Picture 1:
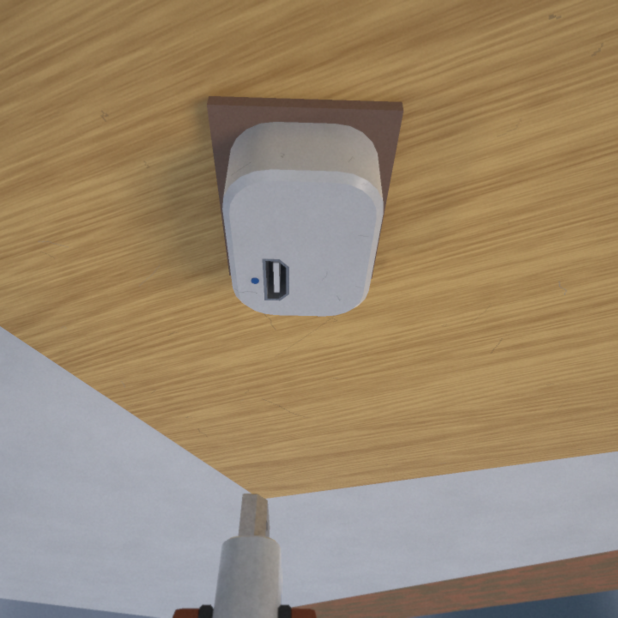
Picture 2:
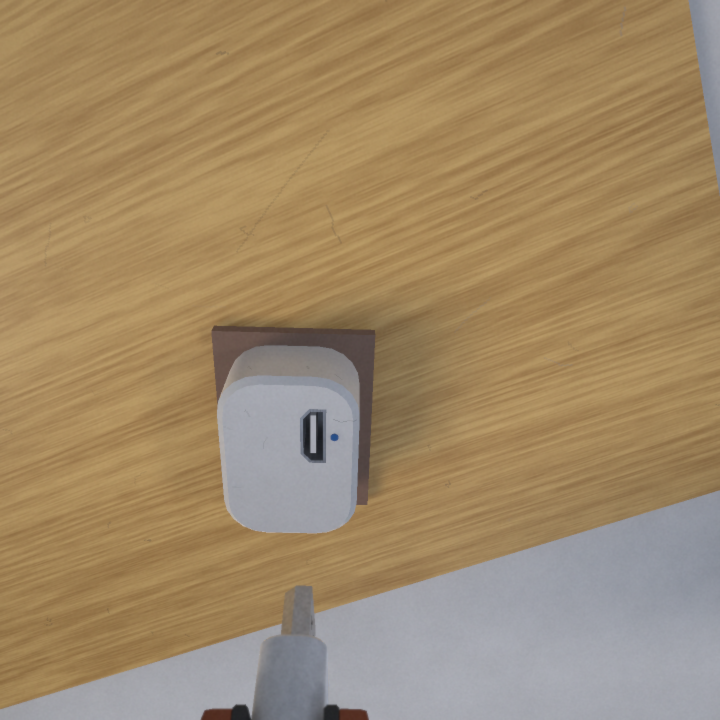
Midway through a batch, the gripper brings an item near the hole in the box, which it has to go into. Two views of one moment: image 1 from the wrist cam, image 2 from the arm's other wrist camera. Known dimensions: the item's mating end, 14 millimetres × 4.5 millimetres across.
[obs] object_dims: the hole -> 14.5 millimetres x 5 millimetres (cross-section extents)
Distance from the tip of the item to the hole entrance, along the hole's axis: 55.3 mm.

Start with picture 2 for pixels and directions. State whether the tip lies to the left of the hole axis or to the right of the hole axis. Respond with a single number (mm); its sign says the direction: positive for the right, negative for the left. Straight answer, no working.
1.1
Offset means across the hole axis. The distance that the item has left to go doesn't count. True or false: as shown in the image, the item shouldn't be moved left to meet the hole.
False
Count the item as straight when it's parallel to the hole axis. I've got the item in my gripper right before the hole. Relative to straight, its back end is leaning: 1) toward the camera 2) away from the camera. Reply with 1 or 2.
2
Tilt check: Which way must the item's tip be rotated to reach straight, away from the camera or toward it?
The tip must be rotated 13° away from the camera.
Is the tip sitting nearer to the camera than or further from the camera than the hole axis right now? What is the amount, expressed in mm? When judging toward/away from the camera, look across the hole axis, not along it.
nearer, 3.4 mm
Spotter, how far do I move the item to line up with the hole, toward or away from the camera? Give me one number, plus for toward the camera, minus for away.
-3.4 mm
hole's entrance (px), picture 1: (276, 280)
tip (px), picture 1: (257, 513)
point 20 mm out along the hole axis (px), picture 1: (272, 348)
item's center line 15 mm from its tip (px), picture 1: (250, 595)
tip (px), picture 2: (300, 607)
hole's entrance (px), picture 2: (313, 436)
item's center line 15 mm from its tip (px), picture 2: (293, 702)
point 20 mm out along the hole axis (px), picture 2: (307, 488)
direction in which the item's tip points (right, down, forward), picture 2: [0.00, -0.64, 0.77]
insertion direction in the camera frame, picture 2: [0.00, -0.45, 0.89]
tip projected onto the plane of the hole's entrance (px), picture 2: (318, 425)
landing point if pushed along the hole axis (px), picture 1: (271, 289)
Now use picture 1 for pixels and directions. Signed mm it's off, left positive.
1.2 mm
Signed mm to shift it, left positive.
-1.2 mm
